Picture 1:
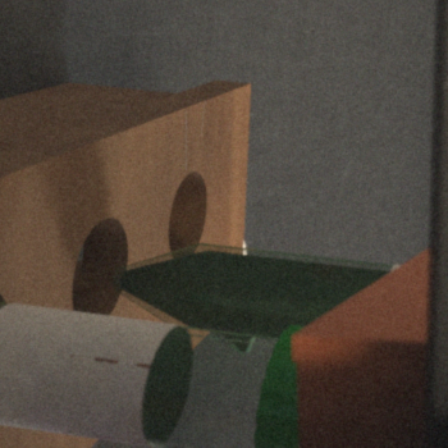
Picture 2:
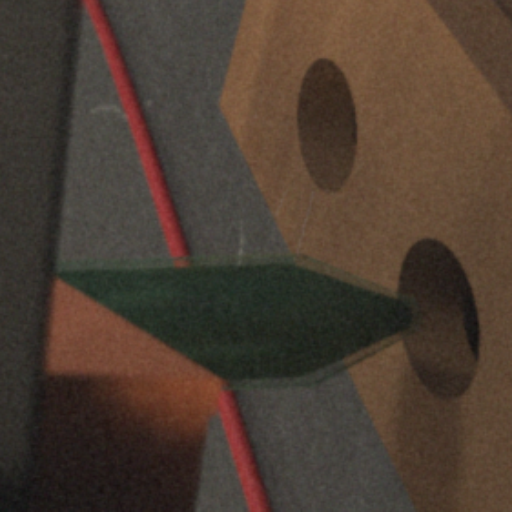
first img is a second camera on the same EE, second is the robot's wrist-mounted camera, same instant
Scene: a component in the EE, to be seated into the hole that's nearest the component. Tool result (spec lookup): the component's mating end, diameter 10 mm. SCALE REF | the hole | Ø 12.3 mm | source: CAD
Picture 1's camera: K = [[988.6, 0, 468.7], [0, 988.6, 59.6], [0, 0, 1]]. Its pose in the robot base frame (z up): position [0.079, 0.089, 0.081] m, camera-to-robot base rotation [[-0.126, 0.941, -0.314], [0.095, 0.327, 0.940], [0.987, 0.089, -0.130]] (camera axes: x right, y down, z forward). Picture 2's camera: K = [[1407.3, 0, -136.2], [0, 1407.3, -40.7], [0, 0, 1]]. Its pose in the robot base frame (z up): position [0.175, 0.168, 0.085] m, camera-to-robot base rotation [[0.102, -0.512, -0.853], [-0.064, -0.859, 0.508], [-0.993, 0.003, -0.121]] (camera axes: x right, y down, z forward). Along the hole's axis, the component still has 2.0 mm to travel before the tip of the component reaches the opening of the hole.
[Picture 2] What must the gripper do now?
It's lined up and straight, so slide it straight in.
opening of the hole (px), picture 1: (101, 272)
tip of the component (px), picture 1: (117, 279)
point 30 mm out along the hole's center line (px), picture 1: (363, 305)
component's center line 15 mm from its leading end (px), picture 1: (247, 294)
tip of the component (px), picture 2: (414, 314)
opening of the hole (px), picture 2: (436, 318)
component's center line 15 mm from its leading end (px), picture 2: (228, 321)
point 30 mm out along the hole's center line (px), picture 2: (61, 331)
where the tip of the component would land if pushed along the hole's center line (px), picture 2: (438, 313)
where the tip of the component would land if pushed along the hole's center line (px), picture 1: (101, 277)
